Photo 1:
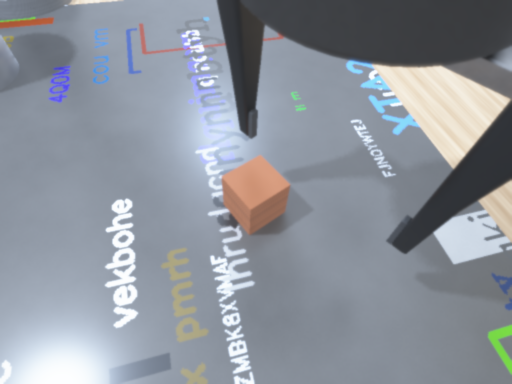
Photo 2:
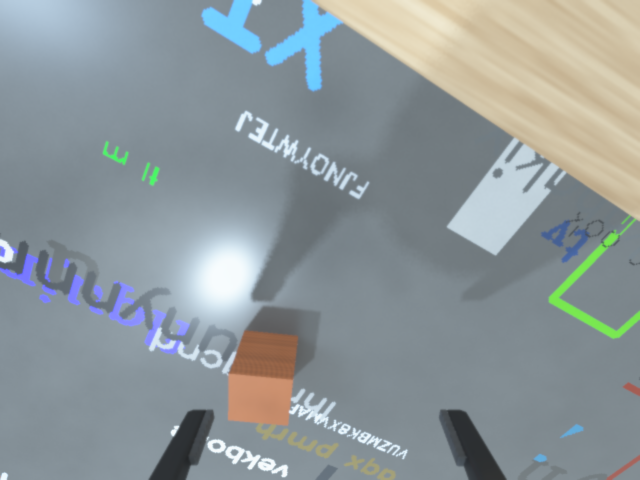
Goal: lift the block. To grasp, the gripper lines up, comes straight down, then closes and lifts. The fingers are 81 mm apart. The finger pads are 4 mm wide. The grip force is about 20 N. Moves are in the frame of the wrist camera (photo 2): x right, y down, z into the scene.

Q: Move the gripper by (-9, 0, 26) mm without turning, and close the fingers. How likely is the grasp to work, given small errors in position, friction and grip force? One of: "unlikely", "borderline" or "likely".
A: likely

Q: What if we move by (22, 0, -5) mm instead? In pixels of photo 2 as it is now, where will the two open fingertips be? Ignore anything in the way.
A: (272, 419) and (507, 420)

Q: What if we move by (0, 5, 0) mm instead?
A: (214, 425) and (438, 425)

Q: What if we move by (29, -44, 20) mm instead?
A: (299, 283) and (490, 282)

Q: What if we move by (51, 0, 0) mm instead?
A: (354, 412) and (580, 413)

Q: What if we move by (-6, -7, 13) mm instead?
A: (208, 377) and (410, 377)

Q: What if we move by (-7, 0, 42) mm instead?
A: (229, 366) and (392, 366)
